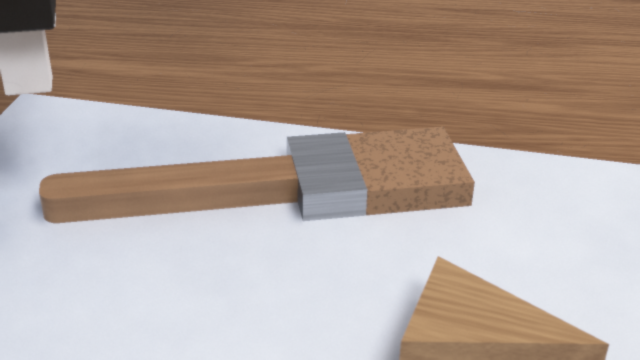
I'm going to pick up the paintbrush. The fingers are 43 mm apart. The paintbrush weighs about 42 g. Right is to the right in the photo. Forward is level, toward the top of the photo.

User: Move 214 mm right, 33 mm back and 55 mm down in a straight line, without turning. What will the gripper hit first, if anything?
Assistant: Nothing
